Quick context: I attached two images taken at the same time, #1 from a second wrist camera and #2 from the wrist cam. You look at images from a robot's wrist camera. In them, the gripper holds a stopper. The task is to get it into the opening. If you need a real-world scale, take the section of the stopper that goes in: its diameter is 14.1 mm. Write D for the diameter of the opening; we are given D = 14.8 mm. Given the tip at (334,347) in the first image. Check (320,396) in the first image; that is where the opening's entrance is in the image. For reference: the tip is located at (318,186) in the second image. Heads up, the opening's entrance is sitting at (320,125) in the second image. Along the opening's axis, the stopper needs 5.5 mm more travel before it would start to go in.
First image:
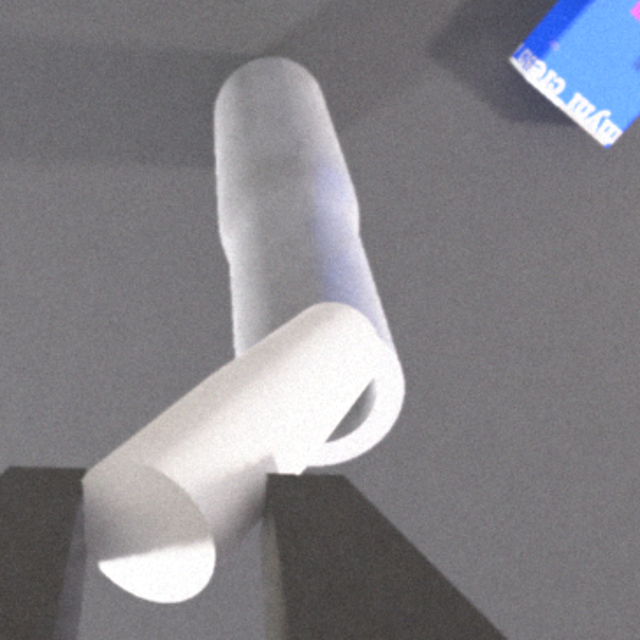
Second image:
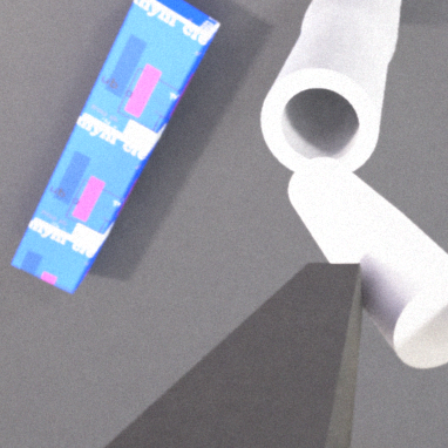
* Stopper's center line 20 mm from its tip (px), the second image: (364,236)
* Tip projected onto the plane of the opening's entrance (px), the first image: (330,327)
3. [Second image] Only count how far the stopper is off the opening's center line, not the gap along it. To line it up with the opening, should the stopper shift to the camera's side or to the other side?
the camera's side
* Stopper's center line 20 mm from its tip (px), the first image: (263,416)
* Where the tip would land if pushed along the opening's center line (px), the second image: (322,173)
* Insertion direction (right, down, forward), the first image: [0.03, -0.61, 0.79]
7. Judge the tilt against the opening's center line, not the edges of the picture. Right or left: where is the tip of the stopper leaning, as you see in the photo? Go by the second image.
left
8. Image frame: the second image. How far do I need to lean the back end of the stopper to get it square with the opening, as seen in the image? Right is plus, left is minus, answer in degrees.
-27°
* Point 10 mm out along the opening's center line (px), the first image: (327,436)
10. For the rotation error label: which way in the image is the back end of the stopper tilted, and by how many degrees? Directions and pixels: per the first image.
Left, 27°
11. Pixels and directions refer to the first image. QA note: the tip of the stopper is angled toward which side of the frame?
Right
